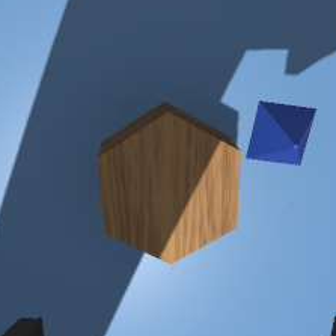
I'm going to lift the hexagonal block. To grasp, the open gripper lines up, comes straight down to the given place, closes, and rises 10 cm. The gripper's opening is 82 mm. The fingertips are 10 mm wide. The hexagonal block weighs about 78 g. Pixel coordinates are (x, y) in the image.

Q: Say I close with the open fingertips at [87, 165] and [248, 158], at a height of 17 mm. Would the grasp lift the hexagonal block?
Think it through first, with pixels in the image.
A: Way in: clear.
The fingers overlap it by 15 mm from their tips.
Width at the pads: 68 mm
Once gripped, the pads press on it head-on.
Weight: about 78 g
Center of mass: [167, 183], 12 mm horizontally from the middle of where it's gripped
The pads can hold that.
Answer: Yes.
